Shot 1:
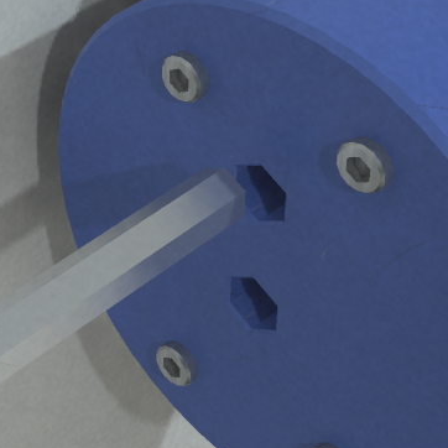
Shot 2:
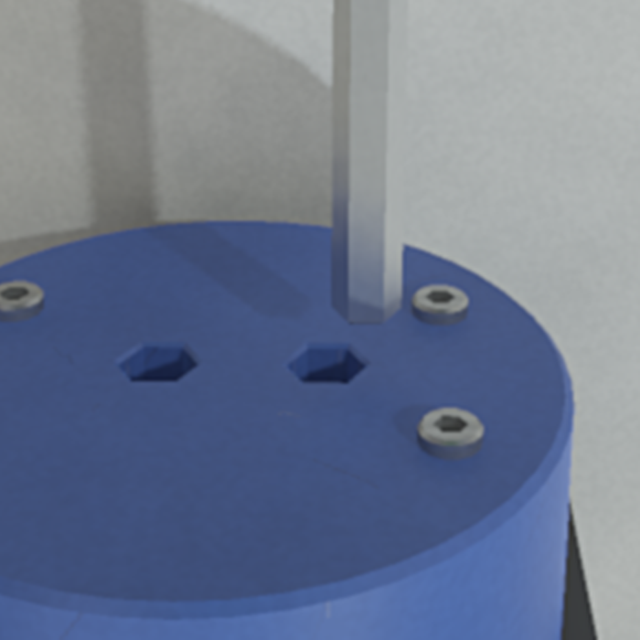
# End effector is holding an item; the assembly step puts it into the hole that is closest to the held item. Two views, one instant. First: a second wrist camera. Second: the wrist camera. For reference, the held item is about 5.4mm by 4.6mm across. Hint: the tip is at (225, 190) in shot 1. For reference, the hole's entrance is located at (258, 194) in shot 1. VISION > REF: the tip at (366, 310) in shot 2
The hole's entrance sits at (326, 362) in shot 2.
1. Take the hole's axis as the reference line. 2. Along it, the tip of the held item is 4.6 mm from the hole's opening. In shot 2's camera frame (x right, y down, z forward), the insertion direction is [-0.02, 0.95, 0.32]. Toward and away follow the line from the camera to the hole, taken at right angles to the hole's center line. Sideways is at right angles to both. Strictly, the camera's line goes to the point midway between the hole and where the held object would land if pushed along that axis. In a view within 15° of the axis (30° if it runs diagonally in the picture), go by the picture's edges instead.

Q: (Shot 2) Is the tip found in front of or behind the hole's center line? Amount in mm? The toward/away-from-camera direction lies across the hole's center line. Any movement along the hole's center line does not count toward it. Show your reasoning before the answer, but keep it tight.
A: Shot 2: tip at (366, 310), hole at (326, 362)
Shot 1: tip at (225, 190), hole at (258, 194)
Let g be the gap along the axis, d the offset away from shot 2's camera, and s the offset to the right in shot 2
s ≈ 3.0 mm
In shot 2 it looks 3.9 mm out along the axis: 0.86 g + 0.51 d - 0.01 s = 3.9
In shot 1 it looks -1.8 mm across the axis (down is positive): -0.77 d - 0.64 s = -1.8
Solving: g = 4.7 mm, d = -0.2 mm
Final answer: 0.2 mm in front
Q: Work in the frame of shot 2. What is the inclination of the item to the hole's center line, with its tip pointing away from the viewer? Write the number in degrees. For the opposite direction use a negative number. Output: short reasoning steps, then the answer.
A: If it were straight, the item would be seen about 61° from end-on
It's seen about 60° from end-on
Its back end leans 61 - 60 = 1° toward the viewer, so its tip points away from the viewer
Final answer: 1
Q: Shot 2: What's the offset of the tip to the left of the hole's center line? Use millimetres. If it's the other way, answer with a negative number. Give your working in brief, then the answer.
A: Tip at (366, 310), hole at (326, 362)
Gap along the axis ≈ 4.6 mm
Pushed straight in, it lands at (365, 363)
Its miss has a component of 38.8 px to the right
Scale that way ≈ 12.83 px/mm
Offset = 38.8 / 12.83 = 3.0 mm
Final answer: -3.0
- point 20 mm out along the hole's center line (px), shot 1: (99, 297)
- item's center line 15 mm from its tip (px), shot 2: (368, 131)
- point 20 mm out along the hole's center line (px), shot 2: (327, 124)
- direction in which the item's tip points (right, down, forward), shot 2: [-0.02, 0.94, 0.34]
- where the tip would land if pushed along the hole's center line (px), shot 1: (260, 168)
